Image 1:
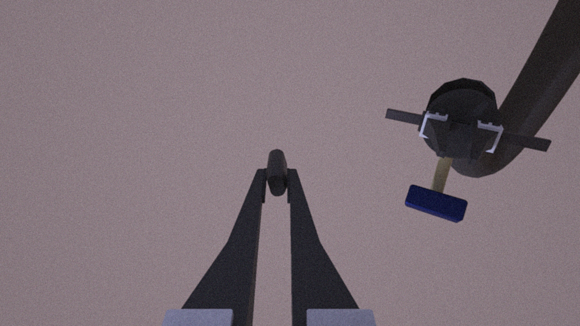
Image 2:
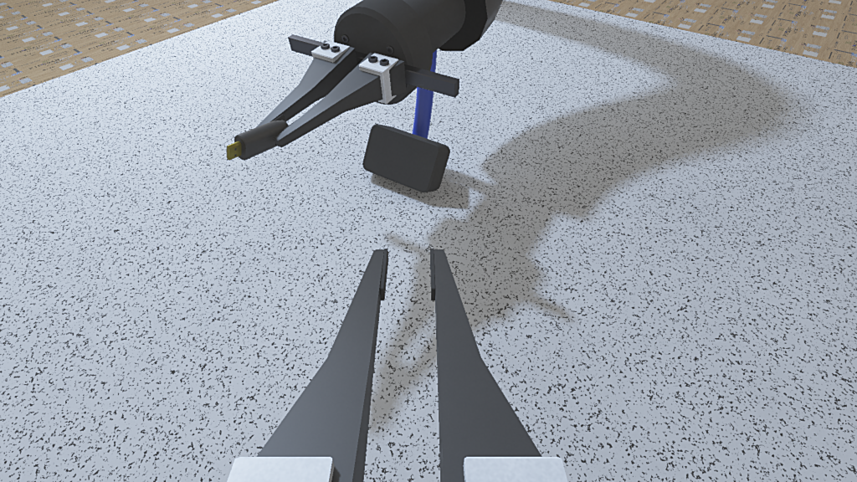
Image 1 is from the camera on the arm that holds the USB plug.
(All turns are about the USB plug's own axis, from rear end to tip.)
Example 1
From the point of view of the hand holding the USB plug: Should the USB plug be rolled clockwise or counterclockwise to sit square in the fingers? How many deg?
clockwise, 15 deg
